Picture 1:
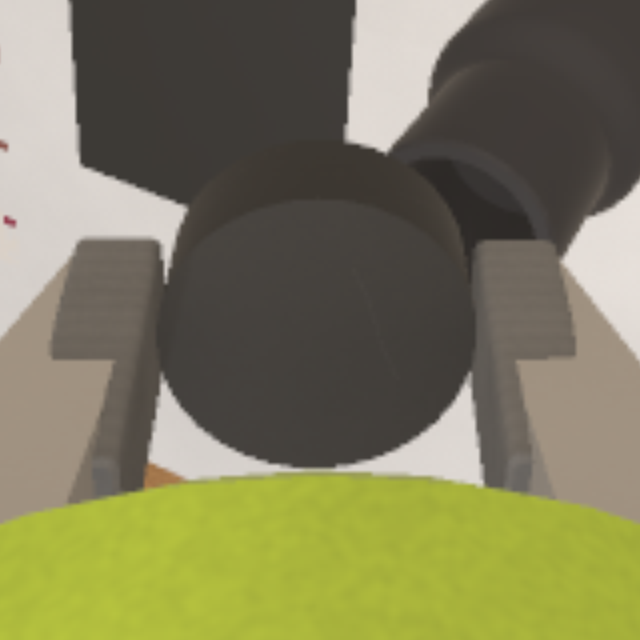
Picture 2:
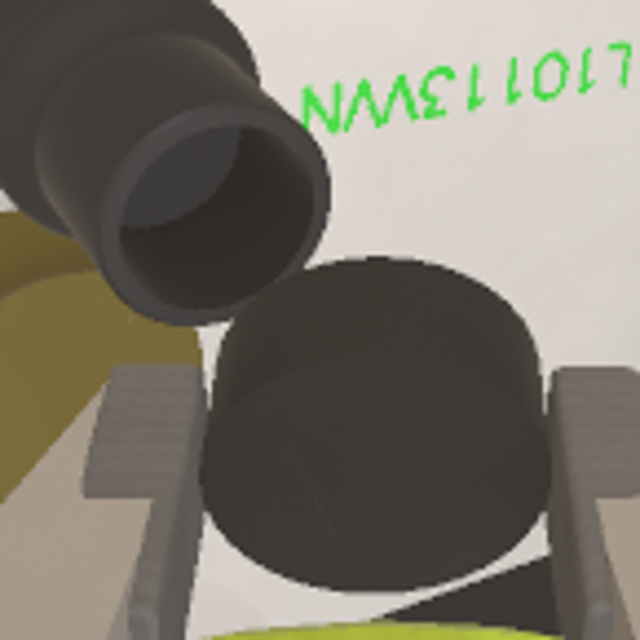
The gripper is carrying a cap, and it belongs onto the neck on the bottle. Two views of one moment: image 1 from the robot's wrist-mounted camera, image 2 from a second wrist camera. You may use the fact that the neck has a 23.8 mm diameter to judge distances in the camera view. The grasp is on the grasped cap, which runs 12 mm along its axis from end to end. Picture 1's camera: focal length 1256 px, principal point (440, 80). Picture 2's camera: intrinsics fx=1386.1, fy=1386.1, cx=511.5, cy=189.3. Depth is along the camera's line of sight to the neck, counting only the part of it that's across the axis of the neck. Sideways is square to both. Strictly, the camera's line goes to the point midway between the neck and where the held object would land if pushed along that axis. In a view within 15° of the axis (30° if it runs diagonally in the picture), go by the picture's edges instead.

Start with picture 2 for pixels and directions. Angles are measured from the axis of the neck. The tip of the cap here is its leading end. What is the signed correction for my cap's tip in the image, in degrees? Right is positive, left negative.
-28.6°
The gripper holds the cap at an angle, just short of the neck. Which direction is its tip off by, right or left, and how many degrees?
Right, 28.6 degrees
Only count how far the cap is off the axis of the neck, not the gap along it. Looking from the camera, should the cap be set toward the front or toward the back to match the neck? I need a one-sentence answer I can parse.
It should be set toward the front.
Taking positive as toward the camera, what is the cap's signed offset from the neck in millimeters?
-9.7 mm
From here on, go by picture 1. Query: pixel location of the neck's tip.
(456, 231)
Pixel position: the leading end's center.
(319, 269)
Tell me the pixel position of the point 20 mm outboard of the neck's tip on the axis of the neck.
(376, 341)
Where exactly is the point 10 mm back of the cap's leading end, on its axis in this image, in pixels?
(318, 326)
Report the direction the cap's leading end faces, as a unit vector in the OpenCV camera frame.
[-0.08, -0.39, 0.92]
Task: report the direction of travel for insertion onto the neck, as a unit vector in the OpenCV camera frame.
[0.41, -0.46, 0.79]
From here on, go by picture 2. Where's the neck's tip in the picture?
(220, 219)
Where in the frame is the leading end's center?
(379, 379)
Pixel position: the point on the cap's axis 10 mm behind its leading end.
(378, 464)
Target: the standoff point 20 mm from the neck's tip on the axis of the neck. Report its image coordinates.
(310, 321)
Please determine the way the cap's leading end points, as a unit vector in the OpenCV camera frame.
[-0.06, -0.60, 0.80]
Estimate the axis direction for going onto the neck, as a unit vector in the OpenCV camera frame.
[-0.53, -0.41, 0.74]
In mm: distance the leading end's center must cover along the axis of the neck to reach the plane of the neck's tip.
20.7 mm
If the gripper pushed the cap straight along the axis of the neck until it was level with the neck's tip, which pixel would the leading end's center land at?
(283, 272)
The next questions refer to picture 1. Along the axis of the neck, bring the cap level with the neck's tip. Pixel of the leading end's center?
(409, 162)
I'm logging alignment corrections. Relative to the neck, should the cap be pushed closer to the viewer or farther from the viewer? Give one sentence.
It should be pushed farther from the viewer.
